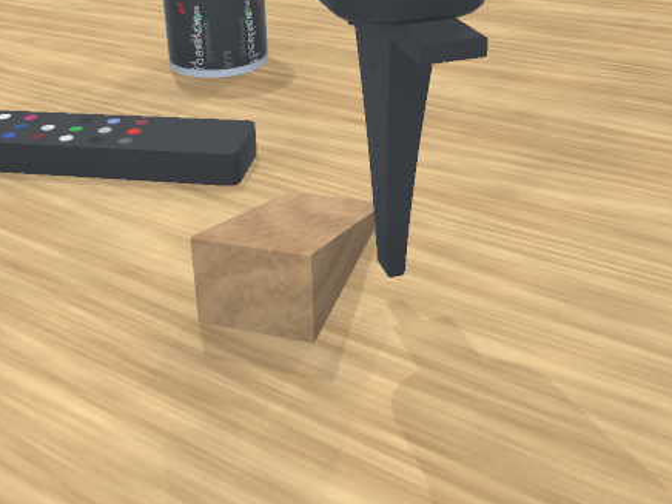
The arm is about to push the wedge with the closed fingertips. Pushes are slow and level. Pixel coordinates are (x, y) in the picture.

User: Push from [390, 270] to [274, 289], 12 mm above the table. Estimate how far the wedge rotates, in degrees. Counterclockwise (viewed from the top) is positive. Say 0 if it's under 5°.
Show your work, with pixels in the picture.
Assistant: In the picture, it goes mostly left.
The center of mass is at [287, 252].
The push's line passes below the center of mass.
Pushing left, below the center of mass, turns it clockwise.
Answer: -25
